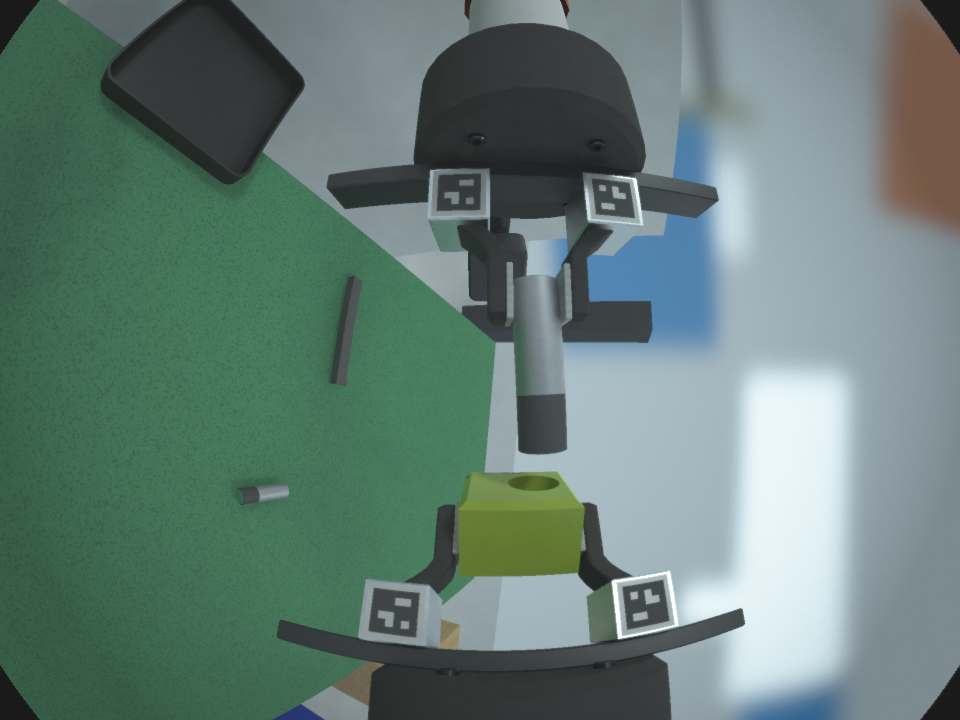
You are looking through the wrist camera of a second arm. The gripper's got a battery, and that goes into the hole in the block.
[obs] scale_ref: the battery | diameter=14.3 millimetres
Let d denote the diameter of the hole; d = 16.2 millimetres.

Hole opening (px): [533, 482]
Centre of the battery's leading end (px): [542, 450]
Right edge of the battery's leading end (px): [567, 449]
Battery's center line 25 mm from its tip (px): [539, 364]
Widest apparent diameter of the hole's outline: 52 px
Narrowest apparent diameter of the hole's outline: 15 px
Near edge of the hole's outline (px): [533, 490]
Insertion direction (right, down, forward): [0.00, 1.00, -0.04]
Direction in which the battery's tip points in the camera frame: [0.04, 1.00, -0.09]
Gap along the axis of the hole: 11 mm
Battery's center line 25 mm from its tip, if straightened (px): [543, 364]
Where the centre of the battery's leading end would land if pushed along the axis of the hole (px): [541, 487]

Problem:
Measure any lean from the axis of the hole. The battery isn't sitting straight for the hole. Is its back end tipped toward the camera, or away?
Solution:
Away

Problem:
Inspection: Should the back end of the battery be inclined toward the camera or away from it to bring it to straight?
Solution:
The back end should be inclined 2° toward the camera.

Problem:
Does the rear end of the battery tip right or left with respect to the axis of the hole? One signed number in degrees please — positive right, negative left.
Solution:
-3

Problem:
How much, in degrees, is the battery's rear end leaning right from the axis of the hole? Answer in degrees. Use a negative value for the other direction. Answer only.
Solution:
-3

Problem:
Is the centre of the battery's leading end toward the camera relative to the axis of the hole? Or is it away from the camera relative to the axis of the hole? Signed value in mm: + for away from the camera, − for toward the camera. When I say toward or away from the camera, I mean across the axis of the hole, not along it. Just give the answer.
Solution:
-5

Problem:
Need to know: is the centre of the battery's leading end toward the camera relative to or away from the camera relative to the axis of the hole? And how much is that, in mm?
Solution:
Toward, 5 mm
